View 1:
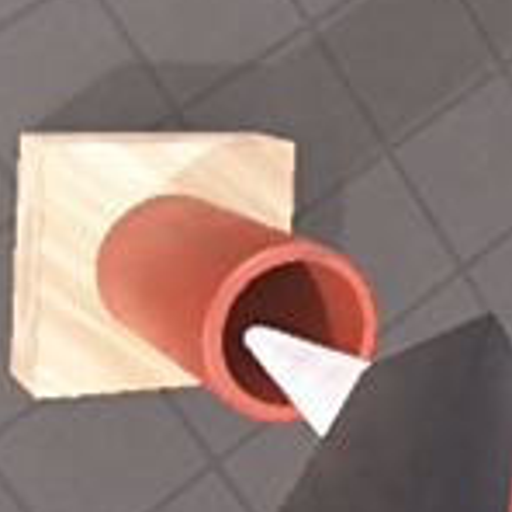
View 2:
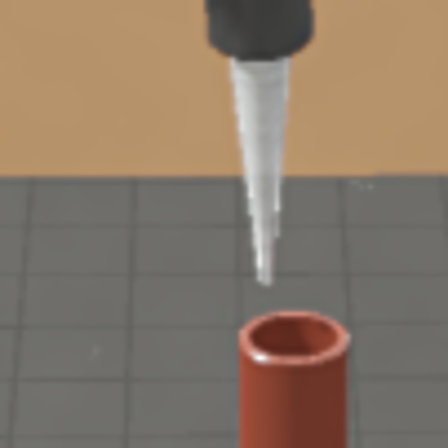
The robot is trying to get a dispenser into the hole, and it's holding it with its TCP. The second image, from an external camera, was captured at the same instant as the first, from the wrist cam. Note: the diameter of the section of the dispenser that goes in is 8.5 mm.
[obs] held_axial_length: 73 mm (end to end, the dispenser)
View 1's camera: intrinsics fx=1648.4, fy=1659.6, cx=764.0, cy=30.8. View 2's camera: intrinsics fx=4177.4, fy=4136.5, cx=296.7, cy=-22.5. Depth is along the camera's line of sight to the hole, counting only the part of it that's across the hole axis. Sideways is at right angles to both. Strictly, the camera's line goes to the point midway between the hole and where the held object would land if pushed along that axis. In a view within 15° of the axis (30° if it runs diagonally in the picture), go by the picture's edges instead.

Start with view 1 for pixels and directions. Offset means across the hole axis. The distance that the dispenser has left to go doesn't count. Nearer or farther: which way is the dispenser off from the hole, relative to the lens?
Nearer

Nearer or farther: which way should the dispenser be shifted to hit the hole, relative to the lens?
Farther

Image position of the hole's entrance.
(294, 333)

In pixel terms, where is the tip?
(256, 337)

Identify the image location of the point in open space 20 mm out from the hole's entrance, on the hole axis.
(381, 380)

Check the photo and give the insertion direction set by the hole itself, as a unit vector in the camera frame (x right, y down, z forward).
[-0.56, -0.03, 0.82]

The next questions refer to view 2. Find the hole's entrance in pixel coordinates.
(293, 336)

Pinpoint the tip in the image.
(266, 280)

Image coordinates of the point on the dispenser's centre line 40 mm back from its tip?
(259, 21)

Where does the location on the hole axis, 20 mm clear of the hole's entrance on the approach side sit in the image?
(294, 208)

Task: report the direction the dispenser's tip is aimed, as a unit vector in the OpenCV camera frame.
[0.02, 0.91, 0.41]

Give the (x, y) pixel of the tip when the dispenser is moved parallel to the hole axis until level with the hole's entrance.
(266, 322)

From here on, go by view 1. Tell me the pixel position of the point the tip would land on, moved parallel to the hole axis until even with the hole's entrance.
(232, 322)

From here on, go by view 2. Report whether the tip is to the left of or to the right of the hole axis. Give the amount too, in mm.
Left, 3.8 mm

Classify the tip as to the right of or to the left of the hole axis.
Left
